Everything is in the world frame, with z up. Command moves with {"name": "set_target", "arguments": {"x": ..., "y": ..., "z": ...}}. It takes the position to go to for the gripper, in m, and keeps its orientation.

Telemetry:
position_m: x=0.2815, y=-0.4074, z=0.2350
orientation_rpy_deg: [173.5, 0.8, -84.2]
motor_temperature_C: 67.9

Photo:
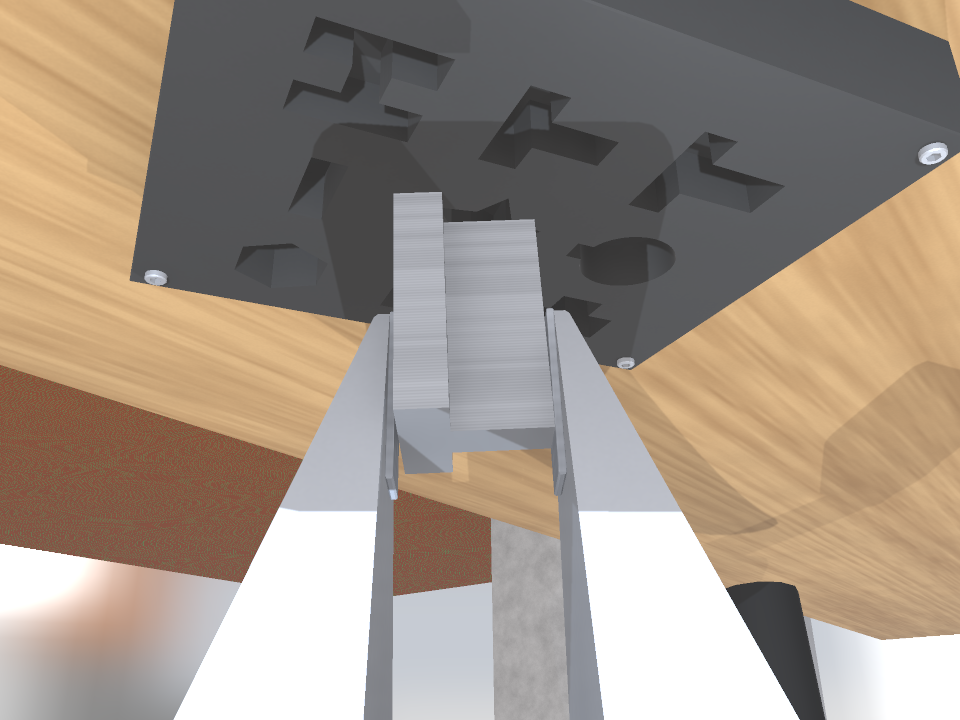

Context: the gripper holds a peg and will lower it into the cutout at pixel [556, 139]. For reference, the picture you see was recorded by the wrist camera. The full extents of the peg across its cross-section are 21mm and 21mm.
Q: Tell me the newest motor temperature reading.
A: 67.9 C

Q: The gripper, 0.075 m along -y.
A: {"name": "set_target", "arguments": {"x": 0.2815, "y": -0.4824, "z": 0.2350}}

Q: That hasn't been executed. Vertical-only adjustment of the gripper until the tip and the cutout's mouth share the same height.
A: {"name": "set_target", "arguments": {"x": 0.2815, "y": -0.4074, "z": 0.2072}}
